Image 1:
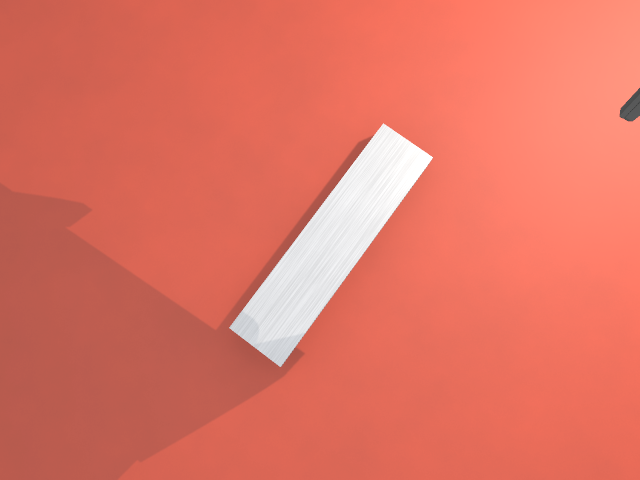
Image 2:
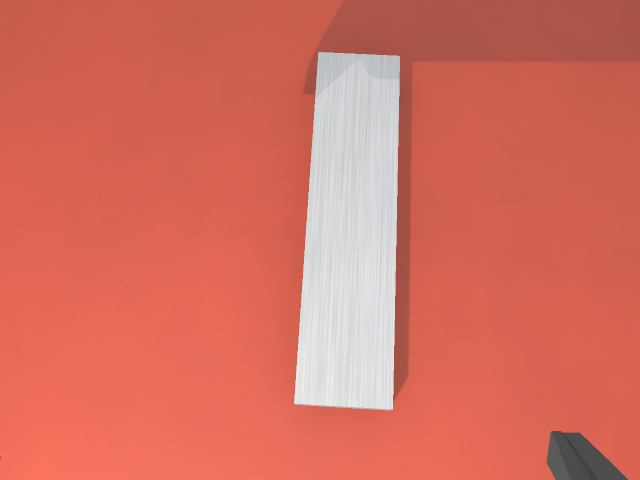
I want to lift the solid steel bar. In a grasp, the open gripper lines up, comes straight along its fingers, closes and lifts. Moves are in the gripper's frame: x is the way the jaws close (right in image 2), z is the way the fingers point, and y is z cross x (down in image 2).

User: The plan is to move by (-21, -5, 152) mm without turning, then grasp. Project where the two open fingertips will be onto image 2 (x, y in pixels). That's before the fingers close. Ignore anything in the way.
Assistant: (130, 216) and (376, 217)

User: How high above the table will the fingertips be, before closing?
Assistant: 6 mm

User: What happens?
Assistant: A finger hits the solid steel bar on the way in.

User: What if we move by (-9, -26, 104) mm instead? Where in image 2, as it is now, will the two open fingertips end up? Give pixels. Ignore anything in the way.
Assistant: (117, 195) and (424, 196)
